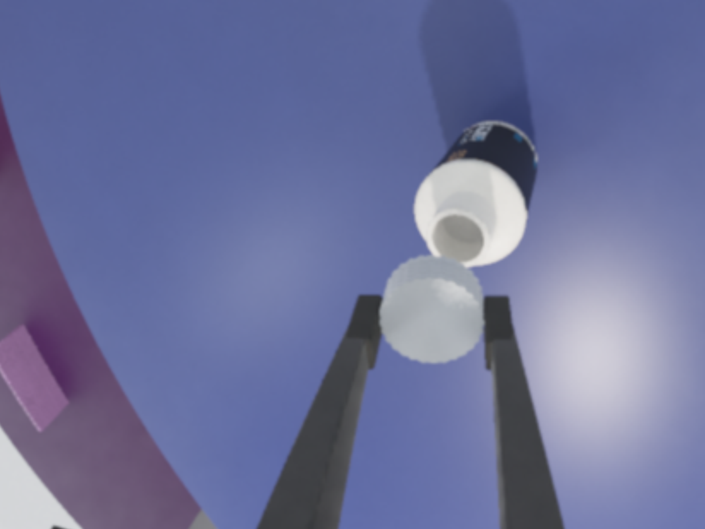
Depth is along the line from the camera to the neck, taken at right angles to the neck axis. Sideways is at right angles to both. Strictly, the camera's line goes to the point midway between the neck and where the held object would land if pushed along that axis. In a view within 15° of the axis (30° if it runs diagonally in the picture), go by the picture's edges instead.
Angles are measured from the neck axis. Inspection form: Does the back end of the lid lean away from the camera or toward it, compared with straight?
The back end leans 6° toward the camera.

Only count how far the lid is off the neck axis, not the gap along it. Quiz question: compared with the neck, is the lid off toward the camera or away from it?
Away from it

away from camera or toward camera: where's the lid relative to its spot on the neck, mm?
away from camera, 1.6 mm

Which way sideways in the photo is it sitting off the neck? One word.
right

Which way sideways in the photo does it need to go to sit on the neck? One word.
left

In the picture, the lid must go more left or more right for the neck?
More left

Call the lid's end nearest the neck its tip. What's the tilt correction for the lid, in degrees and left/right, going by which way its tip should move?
10° right

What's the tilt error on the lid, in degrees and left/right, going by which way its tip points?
10° left
